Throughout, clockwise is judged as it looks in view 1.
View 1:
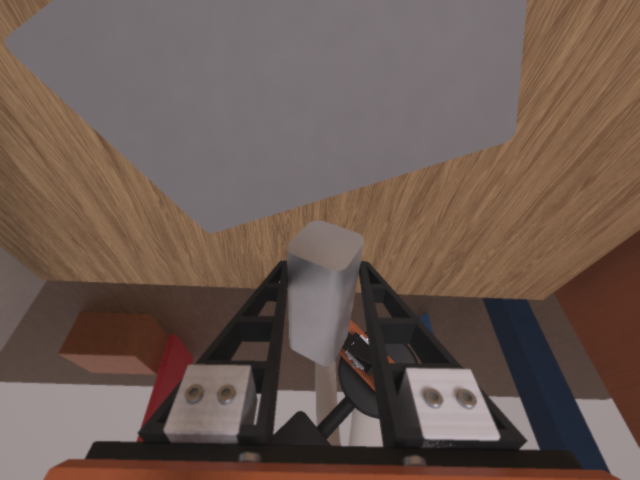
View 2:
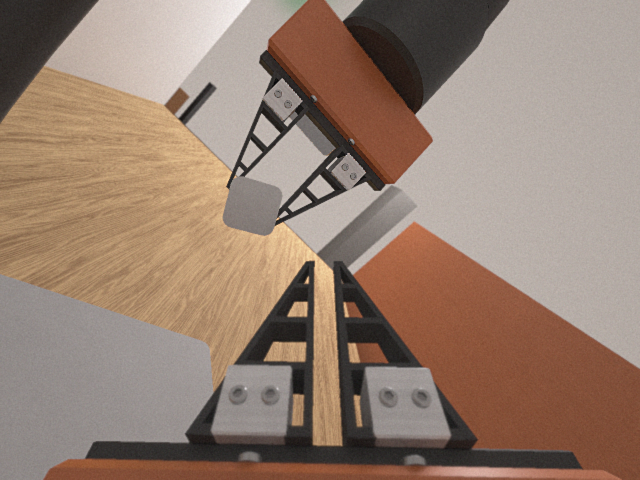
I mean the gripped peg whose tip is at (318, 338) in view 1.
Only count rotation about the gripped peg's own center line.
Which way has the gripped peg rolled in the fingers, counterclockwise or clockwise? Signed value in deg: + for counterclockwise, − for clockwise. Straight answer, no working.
-28.3
